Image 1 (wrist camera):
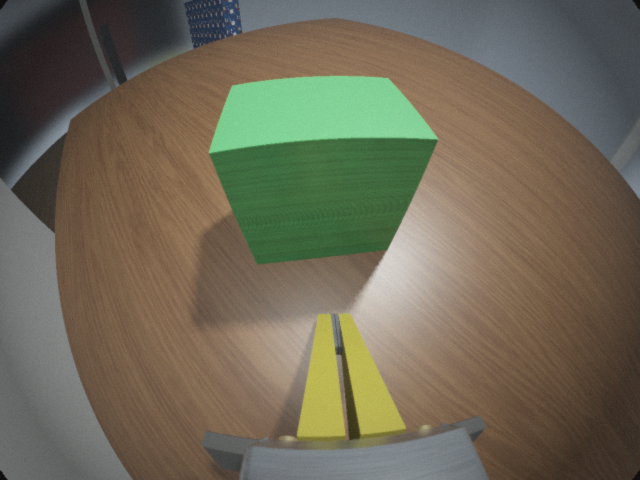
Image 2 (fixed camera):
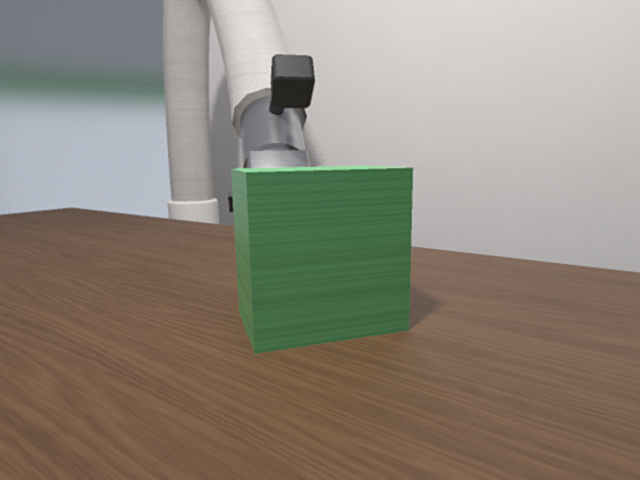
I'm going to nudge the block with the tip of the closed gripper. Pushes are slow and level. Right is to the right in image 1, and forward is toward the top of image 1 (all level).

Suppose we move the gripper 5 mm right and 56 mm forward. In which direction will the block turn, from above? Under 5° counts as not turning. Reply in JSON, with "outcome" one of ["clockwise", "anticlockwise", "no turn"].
{"outcome": "anticlockwise"}
